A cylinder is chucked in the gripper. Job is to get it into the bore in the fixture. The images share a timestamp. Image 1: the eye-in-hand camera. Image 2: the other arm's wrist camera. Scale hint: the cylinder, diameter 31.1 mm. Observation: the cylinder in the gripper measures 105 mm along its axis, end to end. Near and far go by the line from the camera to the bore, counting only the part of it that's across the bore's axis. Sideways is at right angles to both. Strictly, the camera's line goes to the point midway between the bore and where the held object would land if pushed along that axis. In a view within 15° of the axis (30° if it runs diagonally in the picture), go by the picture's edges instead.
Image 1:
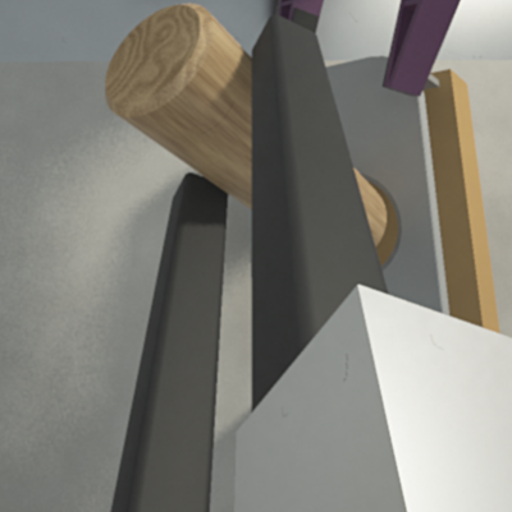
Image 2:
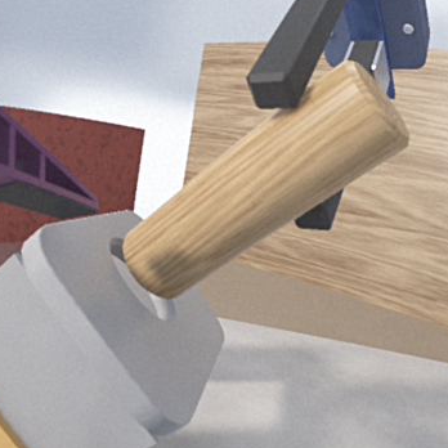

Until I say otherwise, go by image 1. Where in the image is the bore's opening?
(349,225)
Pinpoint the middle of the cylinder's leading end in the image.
(347,224)
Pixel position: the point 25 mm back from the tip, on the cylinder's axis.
(315,196)
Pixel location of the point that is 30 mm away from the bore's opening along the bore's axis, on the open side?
(311,227)
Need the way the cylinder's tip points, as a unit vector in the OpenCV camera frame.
[0.50, 0.50, 0.71]
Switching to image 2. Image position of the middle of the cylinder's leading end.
(152,265)
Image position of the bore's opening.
(144,278)
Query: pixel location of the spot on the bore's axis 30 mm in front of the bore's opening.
(205,233)
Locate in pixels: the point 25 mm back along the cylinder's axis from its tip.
(197,231)
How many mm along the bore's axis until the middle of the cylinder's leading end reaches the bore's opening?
6.2 mm
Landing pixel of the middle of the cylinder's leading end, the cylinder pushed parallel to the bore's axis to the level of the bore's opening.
(140,274)
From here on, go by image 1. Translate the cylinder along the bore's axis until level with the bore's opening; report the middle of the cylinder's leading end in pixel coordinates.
(354,224)
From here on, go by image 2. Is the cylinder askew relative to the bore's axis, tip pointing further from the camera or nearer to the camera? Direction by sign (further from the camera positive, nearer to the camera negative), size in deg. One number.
22
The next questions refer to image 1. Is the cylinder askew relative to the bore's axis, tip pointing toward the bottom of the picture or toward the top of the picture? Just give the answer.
down
